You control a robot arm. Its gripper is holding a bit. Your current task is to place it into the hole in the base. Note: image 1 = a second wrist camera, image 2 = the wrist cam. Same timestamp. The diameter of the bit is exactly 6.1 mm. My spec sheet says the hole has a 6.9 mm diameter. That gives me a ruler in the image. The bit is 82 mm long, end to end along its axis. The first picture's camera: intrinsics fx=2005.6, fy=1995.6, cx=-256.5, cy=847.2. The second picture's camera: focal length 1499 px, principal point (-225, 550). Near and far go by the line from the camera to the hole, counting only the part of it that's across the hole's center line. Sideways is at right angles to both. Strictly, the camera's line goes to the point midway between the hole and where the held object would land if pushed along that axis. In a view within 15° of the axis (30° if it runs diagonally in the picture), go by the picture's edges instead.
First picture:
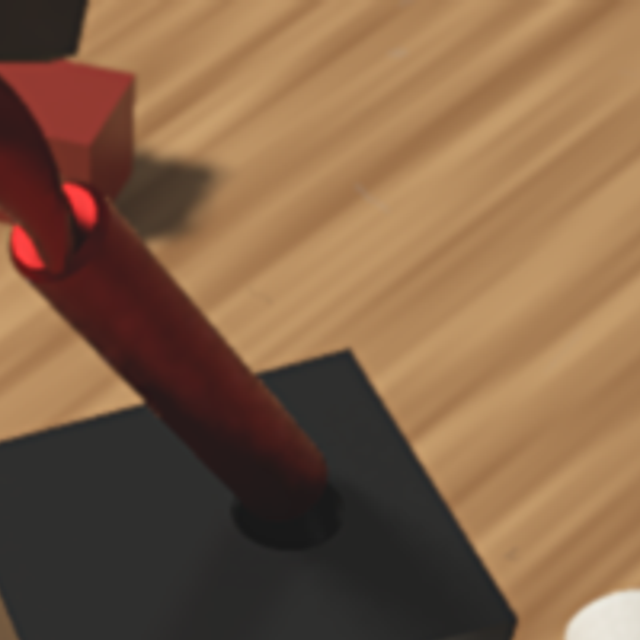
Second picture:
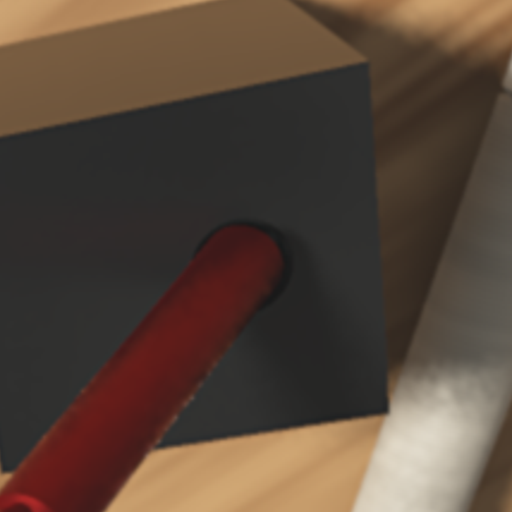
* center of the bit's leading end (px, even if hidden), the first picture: (287, 484)
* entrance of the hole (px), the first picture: (287, 510)
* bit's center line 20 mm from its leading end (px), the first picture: (175, 360)
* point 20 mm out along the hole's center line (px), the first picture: (316, 284)
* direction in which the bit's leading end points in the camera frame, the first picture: [0.56, 0.24, 0.79]
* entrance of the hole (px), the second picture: (241, 267)
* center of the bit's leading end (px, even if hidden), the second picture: (246, 258)
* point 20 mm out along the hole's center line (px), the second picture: (284, 354)
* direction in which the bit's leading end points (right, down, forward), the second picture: [0.56, -0.58, 0.59]
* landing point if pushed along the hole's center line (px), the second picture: (243, 253)
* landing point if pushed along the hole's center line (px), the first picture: (285, 498)

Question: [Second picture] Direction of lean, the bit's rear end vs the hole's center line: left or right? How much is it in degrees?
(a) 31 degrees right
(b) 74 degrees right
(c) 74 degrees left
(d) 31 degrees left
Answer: d

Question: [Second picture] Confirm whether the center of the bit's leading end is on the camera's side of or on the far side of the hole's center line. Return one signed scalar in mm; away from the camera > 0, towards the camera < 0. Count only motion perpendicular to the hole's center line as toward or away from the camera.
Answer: -0.9

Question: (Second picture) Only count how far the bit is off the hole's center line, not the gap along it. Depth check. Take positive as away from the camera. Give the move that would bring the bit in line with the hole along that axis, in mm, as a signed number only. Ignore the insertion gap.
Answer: +0.9

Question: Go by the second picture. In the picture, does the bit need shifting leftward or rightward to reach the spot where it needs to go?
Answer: It needs shifting leftward.

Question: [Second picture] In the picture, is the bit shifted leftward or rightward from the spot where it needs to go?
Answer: It's shifted rightward.

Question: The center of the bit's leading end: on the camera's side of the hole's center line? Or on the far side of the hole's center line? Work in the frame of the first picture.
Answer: far side

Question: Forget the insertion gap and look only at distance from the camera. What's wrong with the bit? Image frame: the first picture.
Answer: Too far from the camera.
